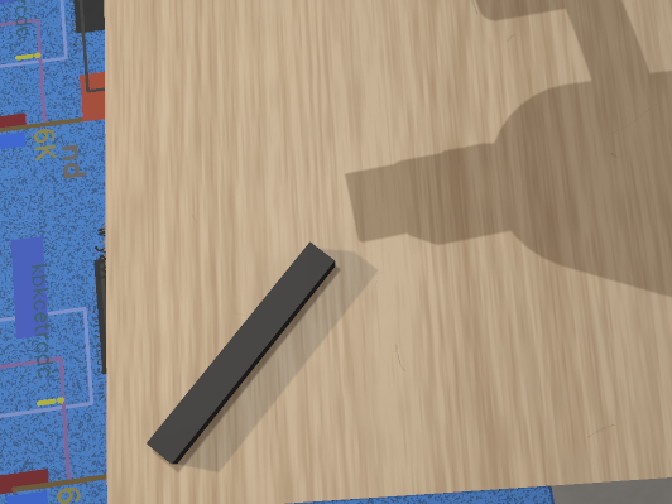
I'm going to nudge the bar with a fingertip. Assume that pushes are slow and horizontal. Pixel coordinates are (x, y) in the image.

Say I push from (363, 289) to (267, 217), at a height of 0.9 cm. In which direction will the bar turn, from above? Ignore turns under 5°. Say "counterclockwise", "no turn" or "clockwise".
counterclockwise

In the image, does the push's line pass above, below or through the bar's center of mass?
Above it

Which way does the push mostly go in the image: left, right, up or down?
left
